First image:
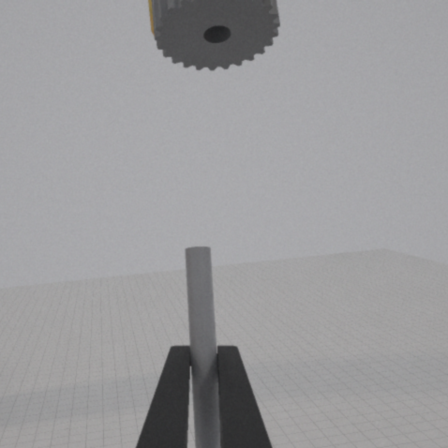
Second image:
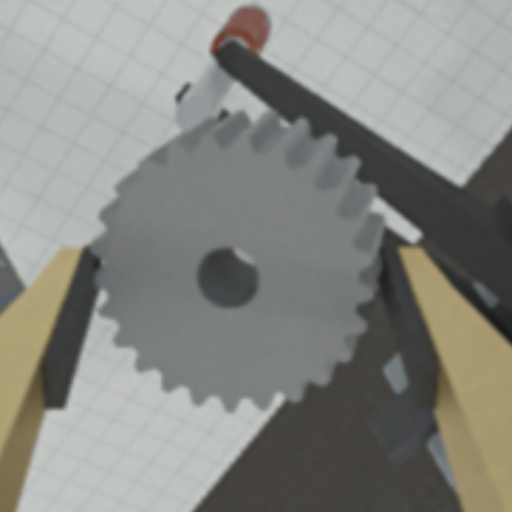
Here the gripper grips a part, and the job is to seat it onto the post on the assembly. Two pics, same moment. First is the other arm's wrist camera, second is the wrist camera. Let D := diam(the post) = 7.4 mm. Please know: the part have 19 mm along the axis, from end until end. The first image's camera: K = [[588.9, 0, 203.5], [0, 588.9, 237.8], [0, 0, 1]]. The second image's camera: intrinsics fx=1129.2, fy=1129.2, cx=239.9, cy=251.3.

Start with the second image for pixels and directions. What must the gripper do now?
Tilt the part's back end 6° right and 3° down in the image, pivoting on its leading end. Shift the part 16.6 mm left and 3.3 mm up in the image. Then push it straight on.
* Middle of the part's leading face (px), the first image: (217, 34)
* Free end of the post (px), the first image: (197, 248)
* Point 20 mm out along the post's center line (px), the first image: (193, 181)
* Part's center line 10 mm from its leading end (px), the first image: (213, 4)
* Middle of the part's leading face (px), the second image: (257, 237)
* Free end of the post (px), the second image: (194, 116)
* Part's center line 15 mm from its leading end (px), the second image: (234, 269)
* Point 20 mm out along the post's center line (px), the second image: (178, 142)
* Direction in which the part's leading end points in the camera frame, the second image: [0.21, -0.28, 0.94]
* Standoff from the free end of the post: 57.6 mm
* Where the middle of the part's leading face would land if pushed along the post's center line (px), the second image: (284, 135)
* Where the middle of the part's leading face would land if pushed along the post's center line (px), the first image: (231, 237)
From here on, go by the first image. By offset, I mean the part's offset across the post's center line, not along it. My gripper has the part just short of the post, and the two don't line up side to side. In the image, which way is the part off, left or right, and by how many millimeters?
Right, 9.2 mm
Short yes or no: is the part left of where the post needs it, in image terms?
No
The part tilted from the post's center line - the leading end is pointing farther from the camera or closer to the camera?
Closer
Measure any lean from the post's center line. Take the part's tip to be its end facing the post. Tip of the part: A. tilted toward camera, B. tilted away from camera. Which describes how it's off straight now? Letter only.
A
